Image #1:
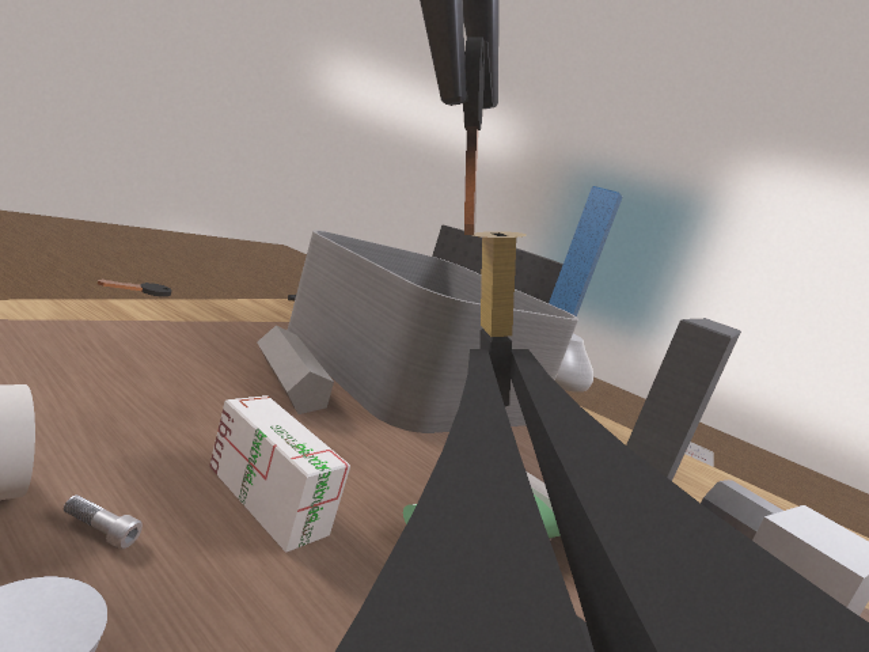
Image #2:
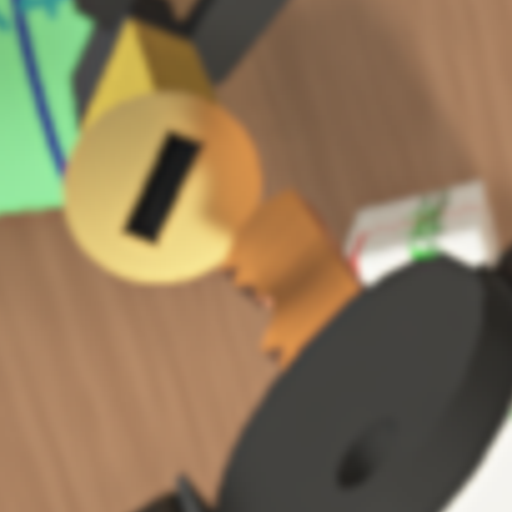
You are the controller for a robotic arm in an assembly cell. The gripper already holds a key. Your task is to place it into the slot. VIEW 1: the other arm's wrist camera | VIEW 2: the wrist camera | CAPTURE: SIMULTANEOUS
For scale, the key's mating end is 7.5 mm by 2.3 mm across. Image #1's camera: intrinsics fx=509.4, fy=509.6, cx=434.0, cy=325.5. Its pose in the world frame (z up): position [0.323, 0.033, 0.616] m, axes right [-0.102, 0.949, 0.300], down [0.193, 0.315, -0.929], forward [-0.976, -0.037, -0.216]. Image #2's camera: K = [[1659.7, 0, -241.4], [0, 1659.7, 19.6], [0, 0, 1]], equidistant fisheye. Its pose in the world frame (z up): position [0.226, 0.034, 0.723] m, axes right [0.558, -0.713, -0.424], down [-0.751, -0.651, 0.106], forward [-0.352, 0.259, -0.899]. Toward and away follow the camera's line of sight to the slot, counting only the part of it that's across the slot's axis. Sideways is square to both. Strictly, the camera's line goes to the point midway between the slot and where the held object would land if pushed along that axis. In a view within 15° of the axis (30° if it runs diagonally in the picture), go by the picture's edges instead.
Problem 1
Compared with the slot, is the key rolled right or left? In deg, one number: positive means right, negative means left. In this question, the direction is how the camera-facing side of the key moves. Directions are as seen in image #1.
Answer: -17

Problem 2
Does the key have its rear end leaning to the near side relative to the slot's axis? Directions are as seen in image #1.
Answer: yes

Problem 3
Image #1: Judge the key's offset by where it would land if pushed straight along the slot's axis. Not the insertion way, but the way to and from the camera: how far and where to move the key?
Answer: 2 mm farther from the camera

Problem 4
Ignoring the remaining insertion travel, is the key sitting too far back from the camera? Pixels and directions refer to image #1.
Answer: No.

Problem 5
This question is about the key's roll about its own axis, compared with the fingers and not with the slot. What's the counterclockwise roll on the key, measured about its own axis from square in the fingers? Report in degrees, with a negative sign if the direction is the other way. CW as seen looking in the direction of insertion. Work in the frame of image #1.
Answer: 14

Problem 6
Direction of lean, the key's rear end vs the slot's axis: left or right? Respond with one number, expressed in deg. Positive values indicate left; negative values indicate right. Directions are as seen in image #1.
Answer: -1

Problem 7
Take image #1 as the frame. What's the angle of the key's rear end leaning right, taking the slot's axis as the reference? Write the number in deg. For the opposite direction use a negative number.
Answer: 1
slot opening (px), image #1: (498, 234)
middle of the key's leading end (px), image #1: (469, 234)
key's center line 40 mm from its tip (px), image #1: (475, 49)
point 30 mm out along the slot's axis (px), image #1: (503, 102)
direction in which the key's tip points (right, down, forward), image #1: [-0.01, 0.94, 0.33]
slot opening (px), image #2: (162, 188)
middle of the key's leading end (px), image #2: (259, 227)
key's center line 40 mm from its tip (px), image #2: (397, 486)
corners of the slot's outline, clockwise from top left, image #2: (167, 127), (205, 142), (156, 247), (119, 232)
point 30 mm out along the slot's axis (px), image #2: (214, 378)
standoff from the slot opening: 0 mm
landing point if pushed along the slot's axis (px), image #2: (258, 226)
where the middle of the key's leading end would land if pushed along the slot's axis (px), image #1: (469, 235)

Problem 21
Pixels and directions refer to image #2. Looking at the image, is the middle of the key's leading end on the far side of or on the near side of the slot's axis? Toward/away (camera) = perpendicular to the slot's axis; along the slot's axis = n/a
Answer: far side
